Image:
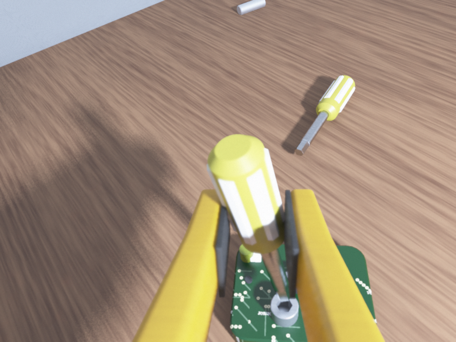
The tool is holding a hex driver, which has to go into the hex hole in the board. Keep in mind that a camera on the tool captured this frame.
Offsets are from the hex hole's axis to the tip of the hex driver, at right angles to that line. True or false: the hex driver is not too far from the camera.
False
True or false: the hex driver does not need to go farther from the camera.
True
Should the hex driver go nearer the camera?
Yes
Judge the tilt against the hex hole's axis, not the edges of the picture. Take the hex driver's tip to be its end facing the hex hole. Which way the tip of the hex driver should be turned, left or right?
It should be turned to the left.
